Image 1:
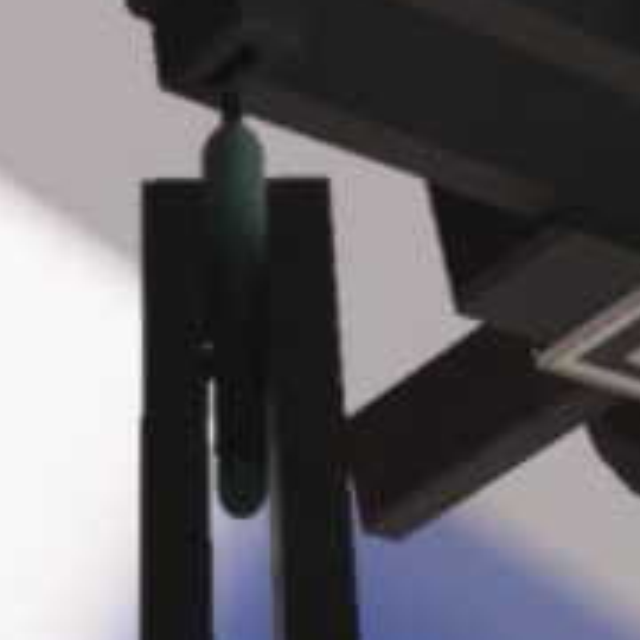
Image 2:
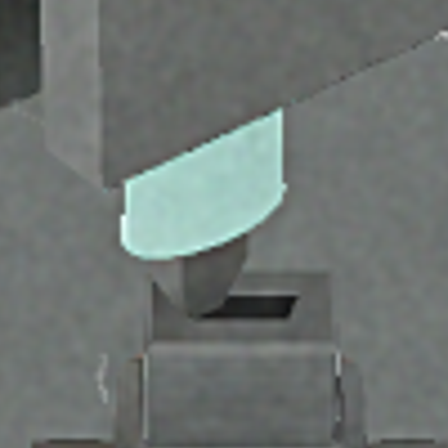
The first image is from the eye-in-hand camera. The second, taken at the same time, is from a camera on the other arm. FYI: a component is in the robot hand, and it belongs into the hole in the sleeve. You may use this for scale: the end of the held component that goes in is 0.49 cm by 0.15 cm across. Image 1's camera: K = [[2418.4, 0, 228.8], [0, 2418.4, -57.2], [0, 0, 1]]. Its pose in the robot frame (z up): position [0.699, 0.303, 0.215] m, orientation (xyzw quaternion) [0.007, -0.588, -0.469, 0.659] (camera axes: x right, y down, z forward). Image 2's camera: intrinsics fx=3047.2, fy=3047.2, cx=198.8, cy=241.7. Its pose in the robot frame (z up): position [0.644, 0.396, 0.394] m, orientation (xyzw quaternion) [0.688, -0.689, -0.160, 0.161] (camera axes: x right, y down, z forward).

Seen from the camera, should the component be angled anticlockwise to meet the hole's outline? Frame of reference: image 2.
No
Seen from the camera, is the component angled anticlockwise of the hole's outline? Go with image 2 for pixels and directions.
Yes
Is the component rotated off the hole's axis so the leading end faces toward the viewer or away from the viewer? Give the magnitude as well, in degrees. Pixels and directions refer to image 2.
Toward, 7°
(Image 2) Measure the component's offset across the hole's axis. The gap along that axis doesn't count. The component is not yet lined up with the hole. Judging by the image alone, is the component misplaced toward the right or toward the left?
Toward the left
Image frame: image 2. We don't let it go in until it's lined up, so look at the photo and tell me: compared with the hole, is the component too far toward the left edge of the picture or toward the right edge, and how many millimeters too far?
Toward the left edge, 2 mm
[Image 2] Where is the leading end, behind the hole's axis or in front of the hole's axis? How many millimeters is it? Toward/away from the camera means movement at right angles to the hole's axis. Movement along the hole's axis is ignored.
In front, 1 mm
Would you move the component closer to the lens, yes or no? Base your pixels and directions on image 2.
No
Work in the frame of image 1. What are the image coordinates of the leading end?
[230, 102]
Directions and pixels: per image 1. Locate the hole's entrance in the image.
[230, 69]
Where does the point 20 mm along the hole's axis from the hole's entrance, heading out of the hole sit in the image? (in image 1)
[270, 329]
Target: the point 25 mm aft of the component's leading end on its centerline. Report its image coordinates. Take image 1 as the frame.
[240, 420]
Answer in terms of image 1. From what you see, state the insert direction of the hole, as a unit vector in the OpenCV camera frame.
[-0.12, -0.76, 0.64]
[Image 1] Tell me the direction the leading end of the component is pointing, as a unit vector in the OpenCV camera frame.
[-0.02, -0.70, 0.71]
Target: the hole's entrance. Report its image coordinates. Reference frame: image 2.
[241, 306]
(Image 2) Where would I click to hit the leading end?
[203, 309]
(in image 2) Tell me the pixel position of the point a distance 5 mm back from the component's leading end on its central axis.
[204, 222]
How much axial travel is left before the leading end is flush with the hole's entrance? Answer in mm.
1 mm
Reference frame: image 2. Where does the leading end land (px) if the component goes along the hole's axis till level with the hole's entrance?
[203, 325]
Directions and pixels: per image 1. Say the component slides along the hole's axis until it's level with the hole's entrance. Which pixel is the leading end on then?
[228, 89]
